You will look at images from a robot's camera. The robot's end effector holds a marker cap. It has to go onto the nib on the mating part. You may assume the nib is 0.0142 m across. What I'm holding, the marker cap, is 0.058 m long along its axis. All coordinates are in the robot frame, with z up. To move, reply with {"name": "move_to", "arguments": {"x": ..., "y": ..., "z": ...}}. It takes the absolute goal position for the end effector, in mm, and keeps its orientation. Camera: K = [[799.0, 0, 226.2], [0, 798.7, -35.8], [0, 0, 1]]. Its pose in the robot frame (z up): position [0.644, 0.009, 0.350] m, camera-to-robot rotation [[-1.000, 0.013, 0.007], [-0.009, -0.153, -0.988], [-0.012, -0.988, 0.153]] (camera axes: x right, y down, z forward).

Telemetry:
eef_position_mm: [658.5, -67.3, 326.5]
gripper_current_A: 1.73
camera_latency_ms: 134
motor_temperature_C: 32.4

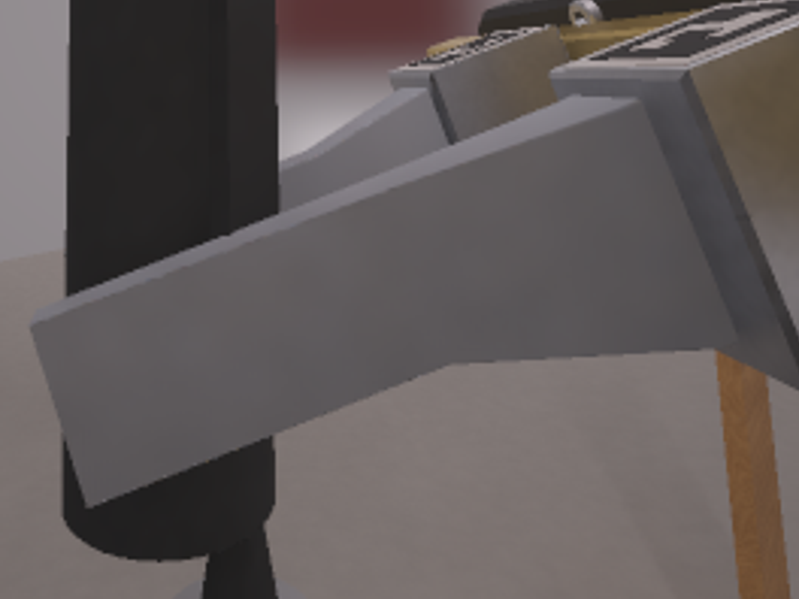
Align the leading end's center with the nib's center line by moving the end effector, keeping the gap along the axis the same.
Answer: {"name": "move_to", "arguments": {"x": 652.4, "y": -64.2, "z": 326.4}}
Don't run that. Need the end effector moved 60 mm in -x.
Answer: {"name": "move_to", "arguments": {"x": 598.5, "y": -67.3, "z": 326.5}}
